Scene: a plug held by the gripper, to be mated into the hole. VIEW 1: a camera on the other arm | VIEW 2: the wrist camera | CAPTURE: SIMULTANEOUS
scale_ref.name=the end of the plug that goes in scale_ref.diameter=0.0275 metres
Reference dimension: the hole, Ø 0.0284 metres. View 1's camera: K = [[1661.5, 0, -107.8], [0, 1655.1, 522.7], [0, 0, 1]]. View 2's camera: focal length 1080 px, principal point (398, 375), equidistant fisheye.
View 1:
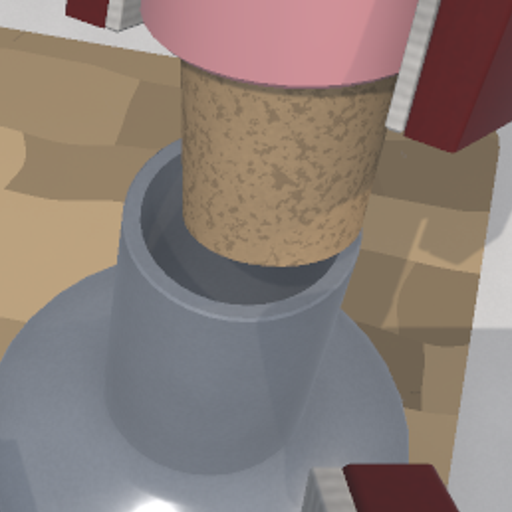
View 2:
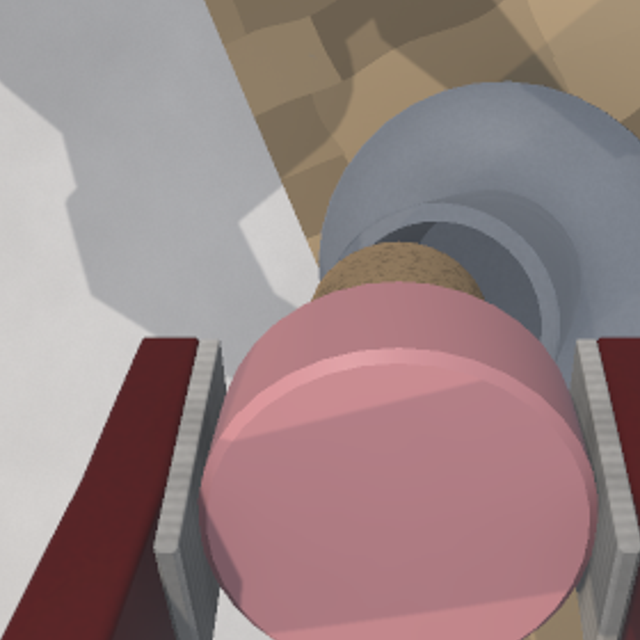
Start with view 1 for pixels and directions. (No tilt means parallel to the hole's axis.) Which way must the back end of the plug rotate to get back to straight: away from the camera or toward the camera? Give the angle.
Toward the camera, 19°
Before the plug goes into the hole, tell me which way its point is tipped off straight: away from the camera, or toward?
Toward
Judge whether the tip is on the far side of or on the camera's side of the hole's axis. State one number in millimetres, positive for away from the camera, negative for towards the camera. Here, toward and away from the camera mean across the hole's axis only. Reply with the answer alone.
-2.1
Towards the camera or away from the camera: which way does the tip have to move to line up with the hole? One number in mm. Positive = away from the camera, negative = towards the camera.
2.1
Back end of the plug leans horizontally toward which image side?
Left
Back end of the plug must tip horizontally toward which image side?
Right
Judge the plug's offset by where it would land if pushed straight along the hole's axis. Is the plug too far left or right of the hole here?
right
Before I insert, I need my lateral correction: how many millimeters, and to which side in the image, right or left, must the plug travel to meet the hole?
3.8 mm, left
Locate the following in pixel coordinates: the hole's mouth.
(242, 219)
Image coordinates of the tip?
(271, 214)
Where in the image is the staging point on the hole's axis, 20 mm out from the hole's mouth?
(262, 128)
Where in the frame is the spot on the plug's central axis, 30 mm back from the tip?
(296, 11)
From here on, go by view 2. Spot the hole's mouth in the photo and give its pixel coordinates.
(437, 325)
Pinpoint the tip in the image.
(398, 327)
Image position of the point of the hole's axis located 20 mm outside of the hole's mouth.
(405, 352)
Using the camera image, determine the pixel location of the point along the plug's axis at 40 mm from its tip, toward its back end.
(398, 496)
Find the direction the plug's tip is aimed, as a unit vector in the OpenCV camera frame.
[0.00, -0.46, 0.89]
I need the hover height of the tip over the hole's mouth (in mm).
5.4 mm
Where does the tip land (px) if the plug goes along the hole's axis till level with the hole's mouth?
(407, 320)
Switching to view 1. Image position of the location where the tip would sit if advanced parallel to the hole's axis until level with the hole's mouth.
(266, 237)
